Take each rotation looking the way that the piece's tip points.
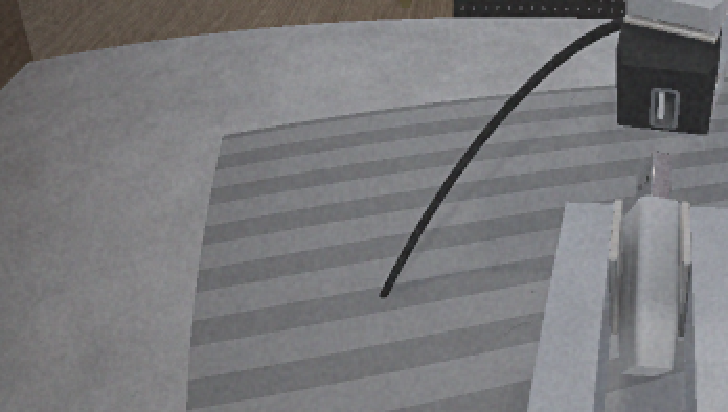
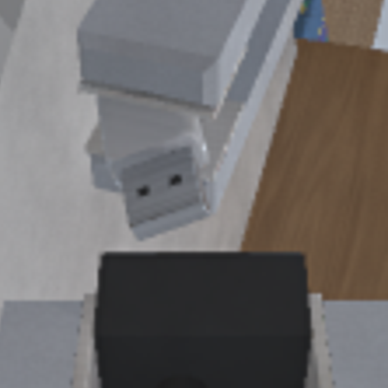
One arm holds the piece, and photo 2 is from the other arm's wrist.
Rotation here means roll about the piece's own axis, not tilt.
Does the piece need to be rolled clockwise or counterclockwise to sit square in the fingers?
counterclockwise
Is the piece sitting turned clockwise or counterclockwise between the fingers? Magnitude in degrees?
clockwise, 19°
